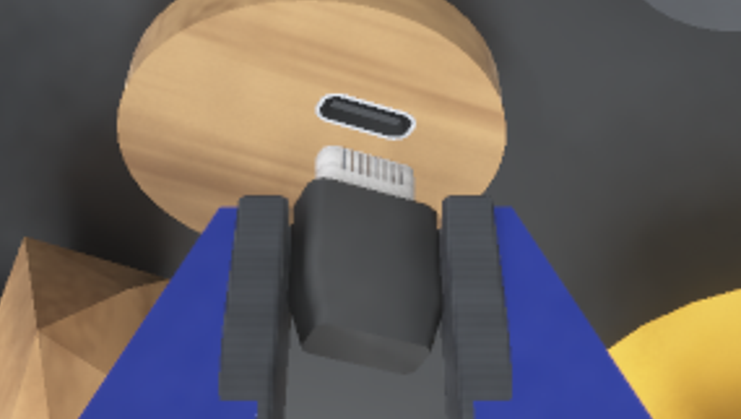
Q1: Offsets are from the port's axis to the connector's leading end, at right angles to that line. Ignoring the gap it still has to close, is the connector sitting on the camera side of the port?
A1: Yes
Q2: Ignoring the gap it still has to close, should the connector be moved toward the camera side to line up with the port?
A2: No
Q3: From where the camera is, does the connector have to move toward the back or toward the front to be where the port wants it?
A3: back
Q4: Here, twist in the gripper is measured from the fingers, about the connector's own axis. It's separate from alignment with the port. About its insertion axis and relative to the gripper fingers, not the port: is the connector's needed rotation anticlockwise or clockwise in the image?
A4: anticlockwise
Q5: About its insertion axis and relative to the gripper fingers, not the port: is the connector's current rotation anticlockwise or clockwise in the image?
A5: clockwise
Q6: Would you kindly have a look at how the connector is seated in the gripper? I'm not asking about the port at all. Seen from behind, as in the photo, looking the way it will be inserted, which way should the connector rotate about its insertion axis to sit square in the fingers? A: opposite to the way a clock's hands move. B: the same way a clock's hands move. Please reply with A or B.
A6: A
